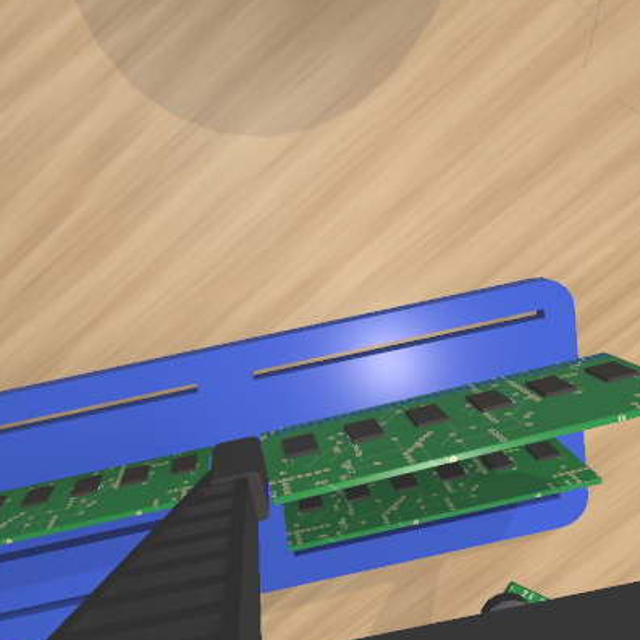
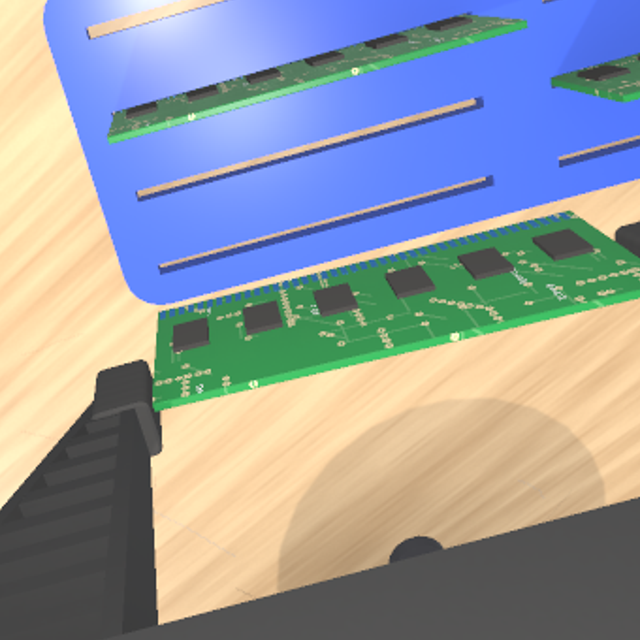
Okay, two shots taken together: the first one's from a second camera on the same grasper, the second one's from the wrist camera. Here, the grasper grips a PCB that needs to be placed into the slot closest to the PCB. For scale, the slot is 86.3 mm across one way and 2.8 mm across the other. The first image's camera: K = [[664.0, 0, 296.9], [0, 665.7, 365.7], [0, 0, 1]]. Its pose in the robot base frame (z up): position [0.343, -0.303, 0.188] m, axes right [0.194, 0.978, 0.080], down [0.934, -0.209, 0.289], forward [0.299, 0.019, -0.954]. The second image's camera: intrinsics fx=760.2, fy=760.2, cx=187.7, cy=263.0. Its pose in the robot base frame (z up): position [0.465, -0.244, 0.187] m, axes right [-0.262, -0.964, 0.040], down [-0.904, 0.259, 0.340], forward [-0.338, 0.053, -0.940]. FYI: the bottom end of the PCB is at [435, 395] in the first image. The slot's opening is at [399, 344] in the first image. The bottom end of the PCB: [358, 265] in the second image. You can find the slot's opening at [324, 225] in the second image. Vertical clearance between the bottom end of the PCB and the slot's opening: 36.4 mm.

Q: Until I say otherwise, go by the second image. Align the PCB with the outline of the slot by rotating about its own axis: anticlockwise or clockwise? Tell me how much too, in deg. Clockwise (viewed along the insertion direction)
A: 0 deg
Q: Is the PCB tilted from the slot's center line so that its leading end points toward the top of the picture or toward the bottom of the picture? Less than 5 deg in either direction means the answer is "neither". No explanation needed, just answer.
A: neither
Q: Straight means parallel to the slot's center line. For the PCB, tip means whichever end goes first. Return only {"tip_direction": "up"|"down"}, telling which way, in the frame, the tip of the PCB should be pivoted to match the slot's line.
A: {"tip_direction": "down"}
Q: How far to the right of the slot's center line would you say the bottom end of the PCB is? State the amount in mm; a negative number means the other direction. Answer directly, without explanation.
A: -0.7
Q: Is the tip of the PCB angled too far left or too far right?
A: Too far right
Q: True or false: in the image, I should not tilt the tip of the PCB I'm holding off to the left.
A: False
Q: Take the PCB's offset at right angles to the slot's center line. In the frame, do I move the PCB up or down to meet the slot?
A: down
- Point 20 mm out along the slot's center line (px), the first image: [416, 364]
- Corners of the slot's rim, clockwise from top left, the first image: [254, 370], [540, 309], [541, 318], [256, 380]
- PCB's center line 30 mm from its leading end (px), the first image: [484, 438]
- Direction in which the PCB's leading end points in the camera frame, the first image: [-0.12, -0.24, 0.96]
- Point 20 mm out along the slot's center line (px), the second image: [342, 251]
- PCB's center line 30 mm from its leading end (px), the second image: [396, 334]
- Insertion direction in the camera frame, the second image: [-0.04, -0.34, 0.94]
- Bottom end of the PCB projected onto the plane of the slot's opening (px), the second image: [322, 215]
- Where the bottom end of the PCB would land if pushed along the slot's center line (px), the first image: [400, 353]
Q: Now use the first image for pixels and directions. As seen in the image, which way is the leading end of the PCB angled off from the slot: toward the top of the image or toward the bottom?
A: bottom
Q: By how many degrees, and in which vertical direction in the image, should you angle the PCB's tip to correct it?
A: 3° up
